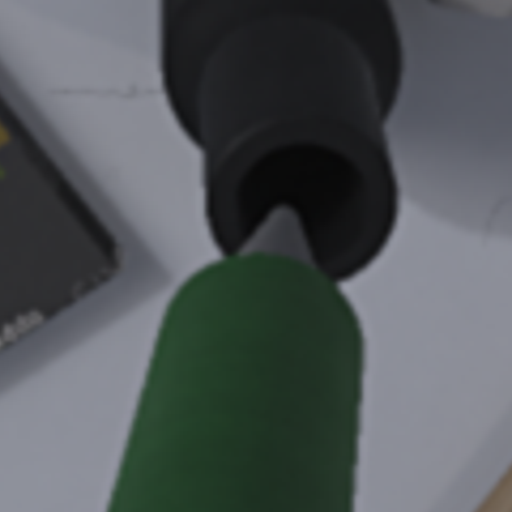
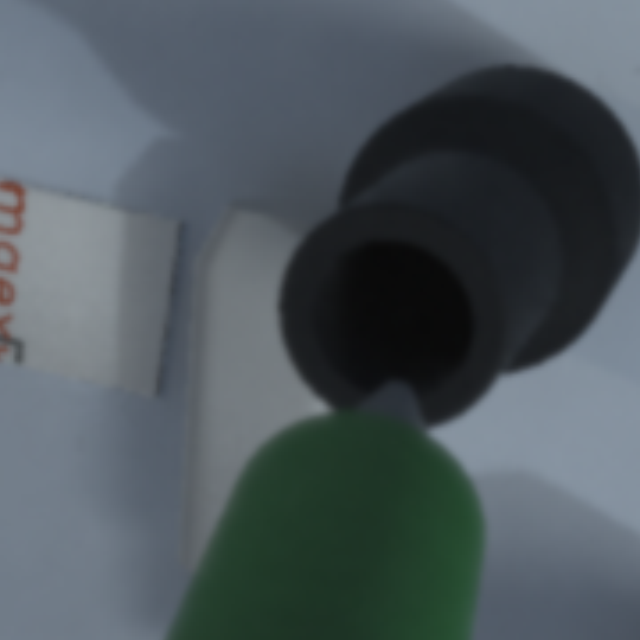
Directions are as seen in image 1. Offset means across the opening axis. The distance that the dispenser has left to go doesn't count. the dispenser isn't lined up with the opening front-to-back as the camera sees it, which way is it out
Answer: forward, toward the camera
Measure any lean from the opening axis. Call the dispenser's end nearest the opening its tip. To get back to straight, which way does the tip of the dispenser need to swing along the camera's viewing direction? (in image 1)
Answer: Toward the camera
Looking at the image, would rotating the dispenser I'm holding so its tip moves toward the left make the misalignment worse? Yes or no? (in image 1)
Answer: No
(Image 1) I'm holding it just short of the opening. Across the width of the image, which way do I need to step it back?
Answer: To the right.
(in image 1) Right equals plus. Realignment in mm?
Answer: 1.8 mm
